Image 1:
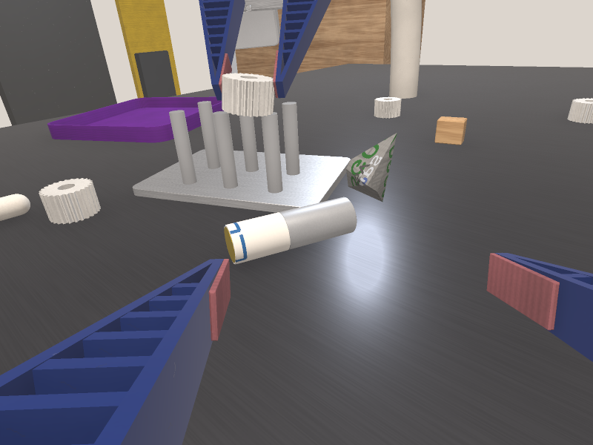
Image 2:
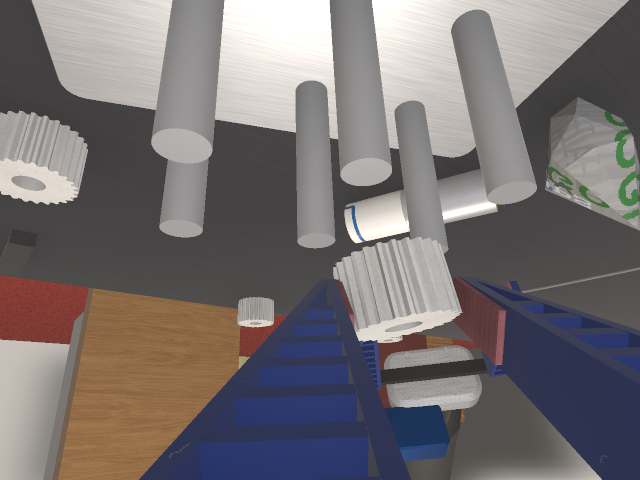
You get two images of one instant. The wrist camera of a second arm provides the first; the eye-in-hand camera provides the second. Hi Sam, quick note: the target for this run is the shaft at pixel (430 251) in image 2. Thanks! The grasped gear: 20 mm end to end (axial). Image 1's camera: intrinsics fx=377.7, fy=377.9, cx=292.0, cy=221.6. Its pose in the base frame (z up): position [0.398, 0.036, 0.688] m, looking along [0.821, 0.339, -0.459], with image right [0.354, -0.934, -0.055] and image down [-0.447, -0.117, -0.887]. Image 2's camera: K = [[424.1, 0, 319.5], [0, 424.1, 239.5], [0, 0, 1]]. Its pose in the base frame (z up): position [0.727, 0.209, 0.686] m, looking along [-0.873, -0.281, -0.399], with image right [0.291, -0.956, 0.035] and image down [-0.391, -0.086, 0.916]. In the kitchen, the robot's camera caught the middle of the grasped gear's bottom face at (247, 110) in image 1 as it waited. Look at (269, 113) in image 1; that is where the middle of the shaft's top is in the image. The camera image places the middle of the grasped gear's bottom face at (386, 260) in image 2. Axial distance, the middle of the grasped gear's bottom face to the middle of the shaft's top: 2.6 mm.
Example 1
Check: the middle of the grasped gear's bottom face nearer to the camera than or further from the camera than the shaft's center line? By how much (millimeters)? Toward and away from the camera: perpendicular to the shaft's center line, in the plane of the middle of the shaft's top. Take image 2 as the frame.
Nearer, 3 mm

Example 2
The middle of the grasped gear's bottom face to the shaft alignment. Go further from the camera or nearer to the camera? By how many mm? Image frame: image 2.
Further, 3 mm

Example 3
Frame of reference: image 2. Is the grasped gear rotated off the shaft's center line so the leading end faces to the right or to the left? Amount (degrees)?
Left, 8°

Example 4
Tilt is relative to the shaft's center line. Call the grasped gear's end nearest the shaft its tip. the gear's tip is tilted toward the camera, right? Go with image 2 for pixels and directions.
yes

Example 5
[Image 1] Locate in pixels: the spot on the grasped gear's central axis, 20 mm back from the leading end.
(249, 77)

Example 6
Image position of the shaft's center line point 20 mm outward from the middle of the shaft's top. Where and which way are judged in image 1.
(266, 80)

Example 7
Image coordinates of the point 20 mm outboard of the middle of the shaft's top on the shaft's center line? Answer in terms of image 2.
(440, 316)

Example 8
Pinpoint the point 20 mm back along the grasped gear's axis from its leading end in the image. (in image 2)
(403, 326)

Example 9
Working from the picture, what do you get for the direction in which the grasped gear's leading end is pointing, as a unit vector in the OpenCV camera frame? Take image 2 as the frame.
[-0.18, -0.90, 0.39]

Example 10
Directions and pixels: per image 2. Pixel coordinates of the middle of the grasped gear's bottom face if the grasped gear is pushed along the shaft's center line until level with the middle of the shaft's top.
(385, 252)

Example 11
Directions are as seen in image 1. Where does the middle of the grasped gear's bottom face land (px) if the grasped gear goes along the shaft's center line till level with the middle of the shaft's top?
(248, 114)

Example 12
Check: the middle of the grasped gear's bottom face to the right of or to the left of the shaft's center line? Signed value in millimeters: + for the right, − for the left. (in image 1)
-13

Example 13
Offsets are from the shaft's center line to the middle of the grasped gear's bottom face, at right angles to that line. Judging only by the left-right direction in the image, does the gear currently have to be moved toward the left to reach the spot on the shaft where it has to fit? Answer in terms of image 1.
No
